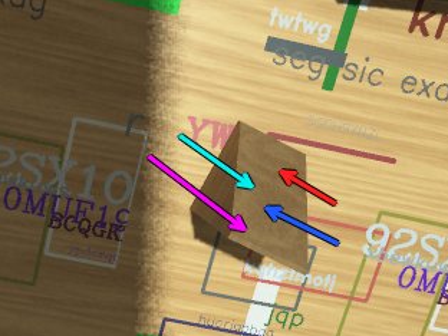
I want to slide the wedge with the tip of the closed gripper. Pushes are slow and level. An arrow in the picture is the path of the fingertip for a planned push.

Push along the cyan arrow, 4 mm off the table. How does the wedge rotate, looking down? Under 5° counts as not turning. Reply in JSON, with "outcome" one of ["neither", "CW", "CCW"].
{"outcome": "CW"}
